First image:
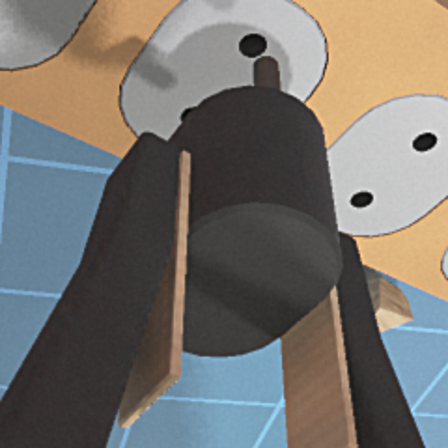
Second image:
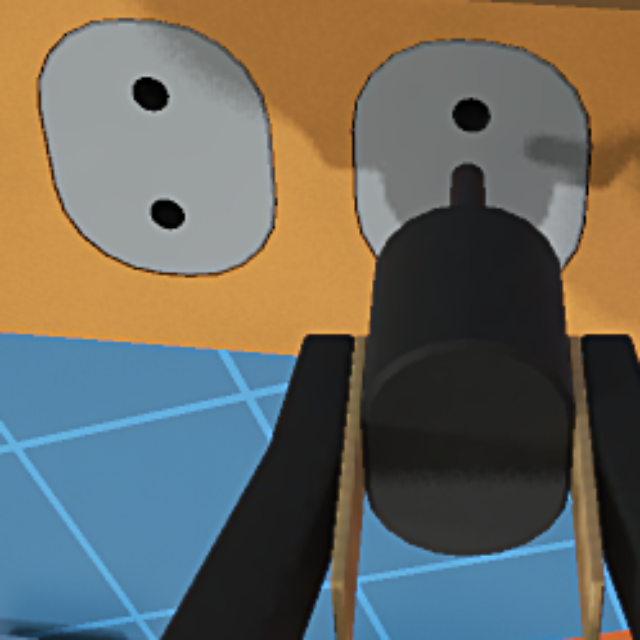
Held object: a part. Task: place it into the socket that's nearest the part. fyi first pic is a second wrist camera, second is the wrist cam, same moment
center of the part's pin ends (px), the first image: x=233, y=105
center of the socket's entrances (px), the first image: x=222, y=82
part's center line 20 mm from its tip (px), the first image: x=234, y=179
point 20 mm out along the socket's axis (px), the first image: x=231, y=155
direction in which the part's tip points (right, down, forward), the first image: [0.00, -0.70, 0.71]
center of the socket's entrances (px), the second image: x=470, y=177
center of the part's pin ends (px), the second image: x=467, y=238
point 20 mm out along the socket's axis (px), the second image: x=453, y=258
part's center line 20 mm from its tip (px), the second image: x=467, y=329
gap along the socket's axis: 10.3 mm
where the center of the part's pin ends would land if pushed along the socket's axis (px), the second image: x=475, y=197
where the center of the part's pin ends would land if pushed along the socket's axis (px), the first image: x=228, y=69
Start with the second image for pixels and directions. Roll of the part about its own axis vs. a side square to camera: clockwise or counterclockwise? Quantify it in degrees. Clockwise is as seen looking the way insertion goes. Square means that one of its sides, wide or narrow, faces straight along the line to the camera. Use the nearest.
0 deg
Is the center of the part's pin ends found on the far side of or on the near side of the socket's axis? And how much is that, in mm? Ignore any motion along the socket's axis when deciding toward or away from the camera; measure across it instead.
2.9 mm to the far side
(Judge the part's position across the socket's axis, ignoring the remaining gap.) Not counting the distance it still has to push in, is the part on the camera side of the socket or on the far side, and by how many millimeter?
On the far side, 2.9 mm.
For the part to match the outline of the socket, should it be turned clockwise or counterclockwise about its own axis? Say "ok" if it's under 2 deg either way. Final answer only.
ok
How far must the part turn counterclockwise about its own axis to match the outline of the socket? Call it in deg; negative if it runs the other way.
-1
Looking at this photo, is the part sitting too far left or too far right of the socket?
It's sitting too far right.
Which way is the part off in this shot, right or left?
It's off to the right.
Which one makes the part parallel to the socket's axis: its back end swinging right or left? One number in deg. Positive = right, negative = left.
-6
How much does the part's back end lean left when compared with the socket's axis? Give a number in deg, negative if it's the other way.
-6
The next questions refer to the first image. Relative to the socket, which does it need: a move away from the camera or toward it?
away
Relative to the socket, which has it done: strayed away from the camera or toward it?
toward
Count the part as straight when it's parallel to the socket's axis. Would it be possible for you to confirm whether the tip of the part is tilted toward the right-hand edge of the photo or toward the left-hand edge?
It is tilted toward the right-hand edge.
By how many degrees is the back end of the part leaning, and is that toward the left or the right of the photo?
4°, toward the left.
